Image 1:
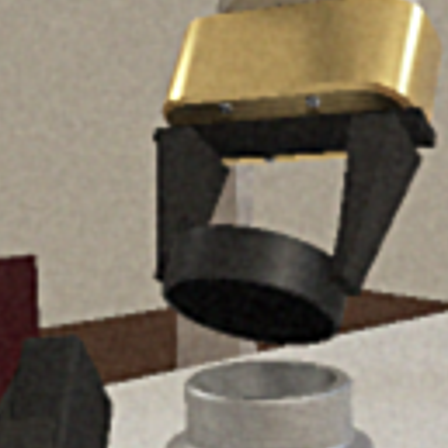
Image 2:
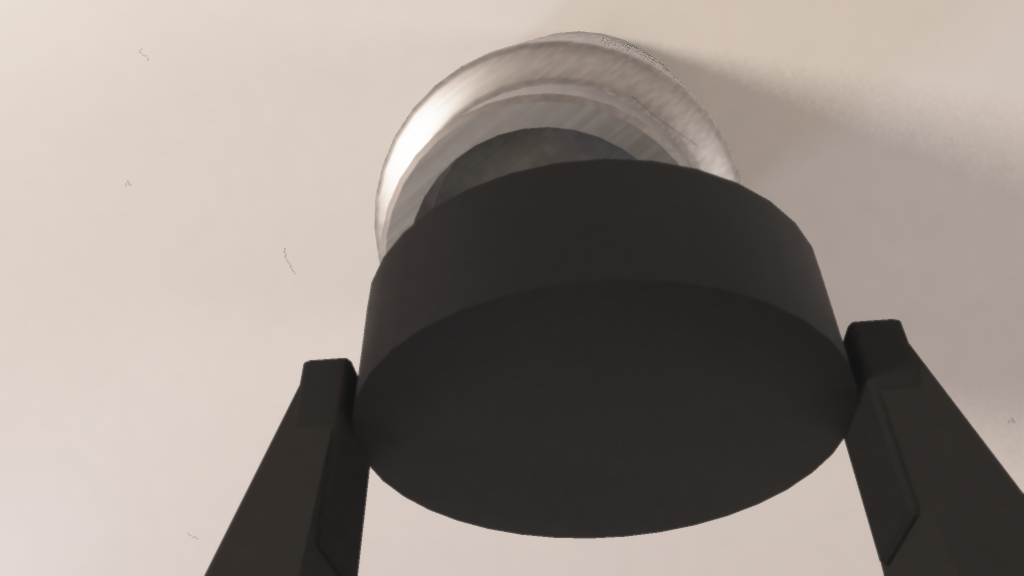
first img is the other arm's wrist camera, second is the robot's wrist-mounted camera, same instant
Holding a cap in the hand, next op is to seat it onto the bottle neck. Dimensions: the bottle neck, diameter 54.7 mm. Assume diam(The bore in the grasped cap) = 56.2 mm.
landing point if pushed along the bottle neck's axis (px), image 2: (594, 279)
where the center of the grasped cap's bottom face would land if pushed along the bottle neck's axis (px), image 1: (251, 374)
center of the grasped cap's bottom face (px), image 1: (250, 312)
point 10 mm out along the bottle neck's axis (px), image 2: (540, 288)

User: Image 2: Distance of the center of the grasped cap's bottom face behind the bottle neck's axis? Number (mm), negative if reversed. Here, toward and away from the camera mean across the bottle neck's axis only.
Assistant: +0.4

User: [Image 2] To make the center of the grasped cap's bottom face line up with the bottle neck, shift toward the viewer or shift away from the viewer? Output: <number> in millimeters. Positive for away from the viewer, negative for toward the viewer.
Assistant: -0.4

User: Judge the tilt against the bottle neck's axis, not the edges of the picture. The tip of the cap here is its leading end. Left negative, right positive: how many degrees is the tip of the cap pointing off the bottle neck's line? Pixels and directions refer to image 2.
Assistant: -10°

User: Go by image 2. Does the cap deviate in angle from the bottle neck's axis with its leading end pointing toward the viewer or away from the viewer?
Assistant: toward
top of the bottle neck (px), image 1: (268, 378)
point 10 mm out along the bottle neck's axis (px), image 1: (268, 348)
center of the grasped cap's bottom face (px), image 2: (591, 324)

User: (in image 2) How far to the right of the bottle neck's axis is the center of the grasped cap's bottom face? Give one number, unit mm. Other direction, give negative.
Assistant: +7.9
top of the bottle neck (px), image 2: (546, 268)
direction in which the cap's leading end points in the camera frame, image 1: [-0.19, 0.90, -0.40]
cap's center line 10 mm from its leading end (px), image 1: (257, 285)
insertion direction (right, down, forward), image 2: [0.12, -0.30, 0.95]
